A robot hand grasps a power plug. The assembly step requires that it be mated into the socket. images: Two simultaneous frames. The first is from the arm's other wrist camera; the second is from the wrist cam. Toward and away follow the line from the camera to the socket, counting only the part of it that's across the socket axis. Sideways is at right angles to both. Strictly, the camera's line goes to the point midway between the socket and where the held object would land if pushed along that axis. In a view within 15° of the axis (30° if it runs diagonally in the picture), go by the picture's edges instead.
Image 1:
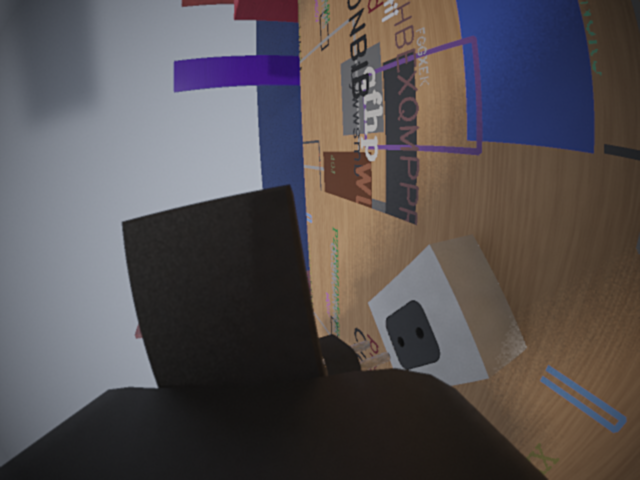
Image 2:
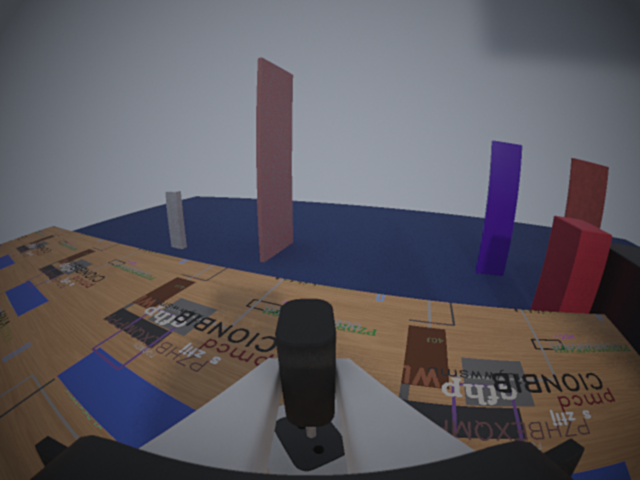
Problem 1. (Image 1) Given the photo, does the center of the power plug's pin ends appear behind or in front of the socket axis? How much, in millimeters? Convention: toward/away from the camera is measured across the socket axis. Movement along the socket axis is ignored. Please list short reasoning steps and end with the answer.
Image 1: tip at [377, 349], socket at [409, 337]
Image 2: tip at [311, 419], socket at [310, 437]
Let g be the gap along the axis, d the offset away from image 1's camera, and s the offset downward in image 1
s ≈ -0.2 mm
In image 1 it looks 15.3 mm out along the axis: 0.85 g + 0.53 d = 15.3
In image 2 it looks 8.9 mm out along the axis: 0.53 g + 0.77 d - 0.35 s = 8.9
Solving: g = 19.0 mm, d = -1.6 mm
Answer: 1.6 mm in front
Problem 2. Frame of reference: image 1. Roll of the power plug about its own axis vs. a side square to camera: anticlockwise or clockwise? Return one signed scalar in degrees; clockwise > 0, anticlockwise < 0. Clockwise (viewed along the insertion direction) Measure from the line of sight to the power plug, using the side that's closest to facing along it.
+26
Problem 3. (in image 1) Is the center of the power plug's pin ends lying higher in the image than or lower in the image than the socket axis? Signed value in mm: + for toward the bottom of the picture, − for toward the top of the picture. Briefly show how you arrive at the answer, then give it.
Tip at [377, 349], socket at [409, 337]
Gap along the axis ≈ 19.4 mm
Pushed straight in, it lands at [411, 336]
Its miss has a component of 0.4 px toward the top of the picture
Scale that way ≈ 1.99 px/mm
Offset = 0.4 / 1.99 = 0.2 mm
Answer: -0.2
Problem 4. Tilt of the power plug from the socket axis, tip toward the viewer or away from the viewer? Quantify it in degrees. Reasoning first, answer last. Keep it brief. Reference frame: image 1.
Tip at [377, 349]
20 mm back along its center line: [337, 363]
If it were straight, that would be at [337, 363]
The difference has a component of 0.6 px away from the viewer
At about 0.68 px/mm, that's 0.6 / 0.68 = 0.9 mm
Its tail end leans asin(0.9 / 20) = 3° that way, so its tip points toward the viewer
Answer: 3° toward
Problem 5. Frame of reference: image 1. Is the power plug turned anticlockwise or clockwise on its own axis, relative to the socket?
Clockwise
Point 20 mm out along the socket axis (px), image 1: [375, 351]
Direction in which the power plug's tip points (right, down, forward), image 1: [0.93, -0.18, 0.31]
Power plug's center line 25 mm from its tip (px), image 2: [309, 385]
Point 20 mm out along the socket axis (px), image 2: [309, 416]
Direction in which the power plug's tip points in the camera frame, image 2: [0.01, 0.97, 0.26]
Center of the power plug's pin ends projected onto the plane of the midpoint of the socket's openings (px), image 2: [312, 439]
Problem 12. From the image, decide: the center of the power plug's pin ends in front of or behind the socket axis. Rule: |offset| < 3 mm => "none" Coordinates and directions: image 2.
none
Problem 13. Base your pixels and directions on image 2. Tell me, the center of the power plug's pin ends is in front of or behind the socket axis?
In front
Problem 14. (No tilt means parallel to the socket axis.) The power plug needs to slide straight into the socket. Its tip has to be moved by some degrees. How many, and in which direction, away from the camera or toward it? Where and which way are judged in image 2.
2 degrees, away from the camera.
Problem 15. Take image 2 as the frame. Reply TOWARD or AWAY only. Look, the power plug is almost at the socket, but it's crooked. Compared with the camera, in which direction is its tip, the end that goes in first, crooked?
TOWARD
